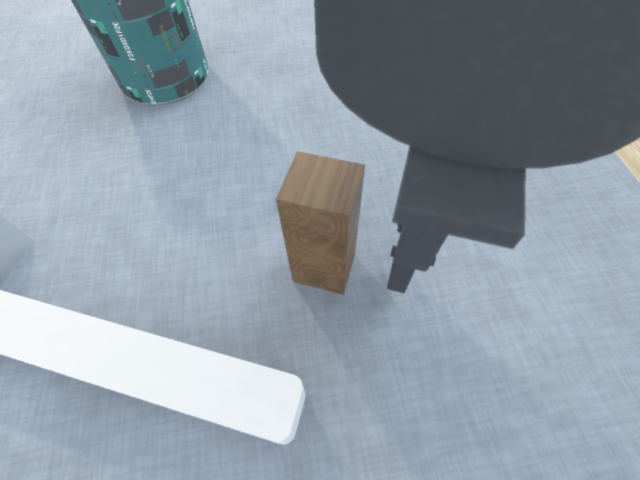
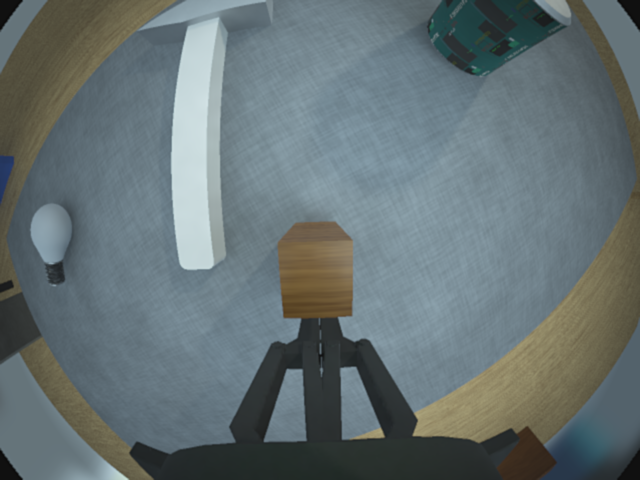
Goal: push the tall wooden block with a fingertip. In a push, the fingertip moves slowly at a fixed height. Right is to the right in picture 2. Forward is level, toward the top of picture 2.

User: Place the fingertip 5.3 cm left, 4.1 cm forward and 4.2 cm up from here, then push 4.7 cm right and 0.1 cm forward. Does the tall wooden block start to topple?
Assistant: Yes
